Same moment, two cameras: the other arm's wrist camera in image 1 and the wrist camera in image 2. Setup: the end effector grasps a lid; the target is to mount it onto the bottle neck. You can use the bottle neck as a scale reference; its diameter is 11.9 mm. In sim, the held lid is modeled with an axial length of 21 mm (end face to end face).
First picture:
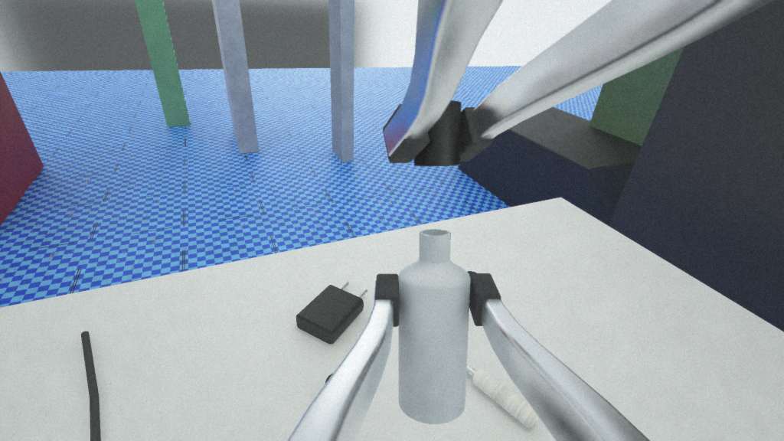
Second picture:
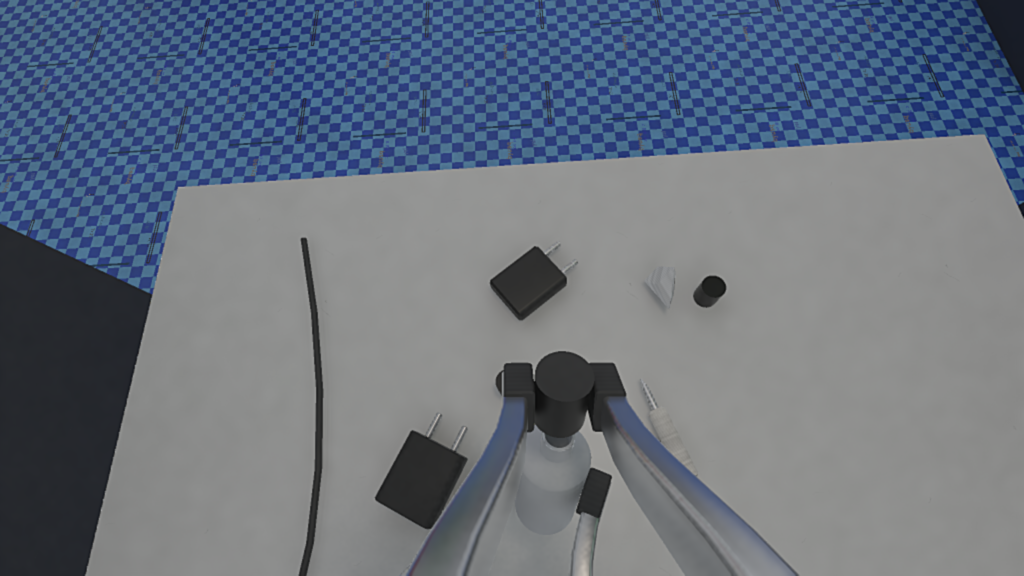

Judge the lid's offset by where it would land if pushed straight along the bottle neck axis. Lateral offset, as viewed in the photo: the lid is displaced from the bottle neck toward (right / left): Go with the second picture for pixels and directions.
Left

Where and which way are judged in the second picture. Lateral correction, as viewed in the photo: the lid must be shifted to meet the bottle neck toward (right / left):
Right

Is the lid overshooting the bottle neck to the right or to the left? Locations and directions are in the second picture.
left

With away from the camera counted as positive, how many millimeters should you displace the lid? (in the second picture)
5 mm

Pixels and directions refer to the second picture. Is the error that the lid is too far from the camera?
No

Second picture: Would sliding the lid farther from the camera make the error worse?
No

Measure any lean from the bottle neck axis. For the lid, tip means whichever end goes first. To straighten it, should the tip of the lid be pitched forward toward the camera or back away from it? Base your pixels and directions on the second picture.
The tip should be pitched back away from the camera.

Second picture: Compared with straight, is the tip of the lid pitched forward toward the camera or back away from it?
The tip is pitched forward toward the camera.

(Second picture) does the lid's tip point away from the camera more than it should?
no
